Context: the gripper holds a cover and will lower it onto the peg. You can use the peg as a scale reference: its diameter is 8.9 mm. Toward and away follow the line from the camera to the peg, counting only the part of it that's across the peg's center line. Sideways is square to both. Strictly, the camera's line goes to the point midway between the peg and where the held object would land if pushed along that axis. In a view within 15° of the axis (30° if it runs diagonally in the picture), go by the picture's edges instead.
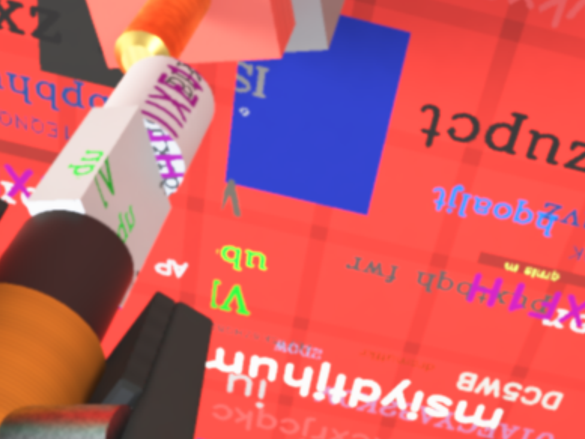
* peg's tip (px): [139, 62]
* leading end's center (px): [169, 98]
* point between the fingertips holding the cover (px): [36, 321]
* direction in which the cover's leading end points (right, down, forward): [0.07, -0.66, 0.75]
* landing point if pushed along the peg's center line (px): [194, 55]
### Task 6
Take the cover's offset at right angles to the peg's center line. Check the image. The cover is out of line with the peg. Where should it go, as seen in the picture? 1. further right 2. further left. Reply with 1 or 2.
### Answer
2
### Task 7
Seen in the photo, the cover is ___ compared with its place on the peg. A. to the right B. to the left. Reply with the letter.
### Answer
A
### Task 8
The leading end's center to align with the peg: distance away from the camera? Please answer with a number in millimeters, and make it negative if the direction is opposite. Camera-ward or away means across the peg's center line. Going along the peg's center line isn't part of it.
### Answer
6.5
